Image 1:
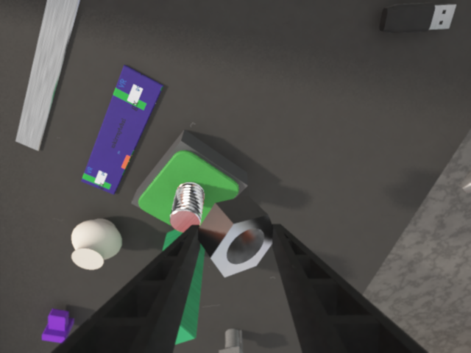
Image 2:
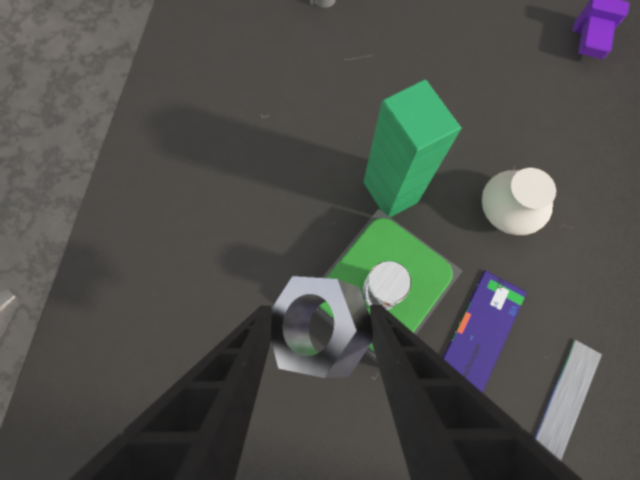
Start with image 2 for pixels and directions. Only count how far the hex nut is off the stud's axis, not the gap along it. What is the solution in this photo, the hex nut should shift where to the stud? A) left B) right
B
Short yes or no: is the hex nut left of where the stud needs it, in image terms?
Yes
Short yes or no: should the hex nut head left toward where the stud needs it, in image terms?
No
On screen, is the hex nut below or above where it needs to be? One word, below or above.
below
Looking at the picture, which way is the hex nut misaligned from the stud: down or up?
Down
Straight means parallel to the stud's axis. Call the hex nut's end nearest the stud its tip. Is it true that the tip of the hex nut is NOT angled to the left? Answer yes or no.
yes
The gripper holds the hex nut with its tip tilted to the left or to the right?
The tip is tilted to the right.
